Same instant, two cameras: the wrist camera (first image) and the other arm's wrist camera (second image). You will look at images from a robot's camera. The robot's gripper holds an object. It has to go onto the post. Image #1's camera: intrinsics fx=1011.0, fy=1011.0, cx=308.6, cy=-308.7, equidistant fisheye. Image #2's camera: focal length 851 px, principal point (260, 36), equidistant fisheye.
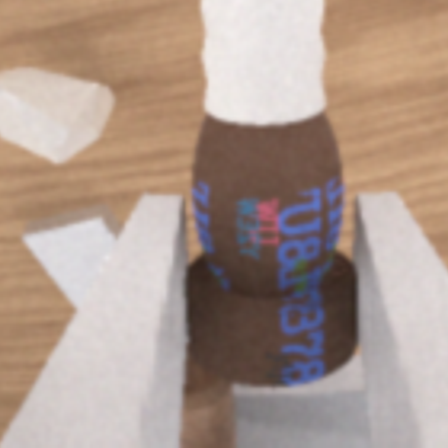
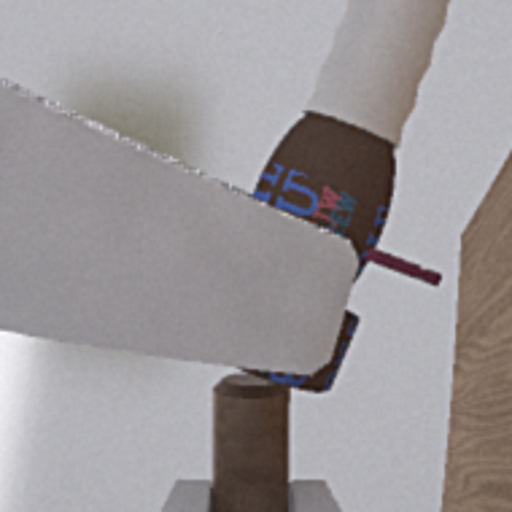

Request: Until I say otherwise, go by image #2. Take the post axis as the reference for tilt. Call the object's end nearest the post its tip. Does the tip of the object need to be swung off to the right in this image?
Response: Yes.
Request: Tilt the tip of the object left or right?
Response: Right
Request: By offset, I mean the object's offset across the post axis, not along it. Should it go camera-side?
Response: No.
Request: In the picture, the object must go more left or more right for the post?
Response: More left
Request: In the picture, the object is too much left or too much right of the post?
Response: Too much right
